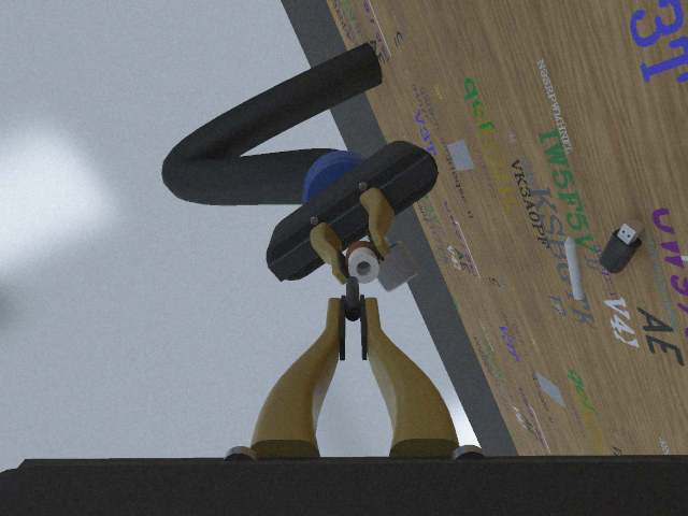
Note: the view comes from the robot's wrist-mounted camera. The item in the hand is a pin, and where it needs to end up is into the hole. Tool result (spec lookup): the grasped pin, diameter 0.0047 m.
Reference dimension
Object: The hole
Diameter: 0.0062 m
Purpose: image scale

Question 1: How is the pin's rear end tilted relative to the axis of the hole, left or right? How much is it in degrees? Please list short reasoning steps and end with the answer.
Tip at (352, 282)
30 mm back along its center line: (352, 309)
If it were straight, that would be at (352, 309)
The difference has a component of 0.0 px left
At about 3.24 px/mm, that's 0.0 / 3.24 = 0.0 mm
Its rear end leans asin(0.0 / 30) = 0° that way
Answer: 0°

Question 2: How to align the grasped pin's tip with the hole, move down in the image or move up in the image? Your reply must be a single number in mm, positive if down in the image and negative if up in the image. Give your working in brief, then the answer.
Tip at (352, 282), hole at (363, 268)
Gap along the axis ≈ 8.4 mm
Pushed straight in, it lands at (352, 276)
Its miss has a component of 7.5 px down in the image
Scale that way ≈ 2.38 px/mm
Offset = 7.5 / 2.38 = 3.2 mm
Answer: -3.2
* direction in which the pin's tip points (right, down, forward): [0.01, -0.22, 0.98]
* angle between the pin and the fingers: 10°
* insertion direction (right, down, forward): [0.01, -0.22, 0.98]
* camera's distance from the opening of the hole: 15.4 cm
